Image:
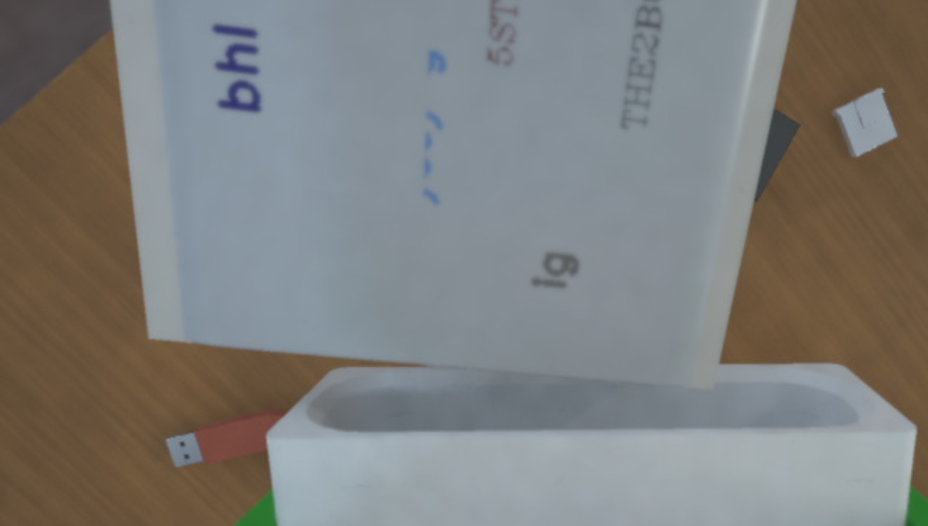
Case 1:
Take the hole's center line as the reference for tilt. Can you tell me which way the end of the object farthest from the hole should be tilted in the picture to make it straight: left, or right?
Left
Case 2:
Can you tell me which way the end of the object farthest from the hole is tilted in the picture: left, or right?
Right
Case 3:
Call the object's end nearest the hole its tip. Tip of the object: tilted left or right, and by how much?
Left by 6°
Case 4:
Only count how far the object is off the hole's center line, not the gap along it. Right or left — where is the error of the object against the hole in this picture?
Left
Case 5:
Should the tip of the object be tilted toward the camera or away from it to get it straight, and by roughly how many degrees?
Toward the camera, 9°
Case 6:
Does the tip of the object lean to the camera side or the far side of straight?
It leans to the far side, by 9°.
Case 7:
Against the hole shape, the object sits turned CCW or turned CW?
CCW
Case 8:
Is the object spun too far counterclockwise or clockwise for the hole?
Counterclockwise
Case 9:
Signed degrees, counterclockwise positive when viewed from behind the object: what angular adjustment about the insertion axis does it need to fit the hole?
-2
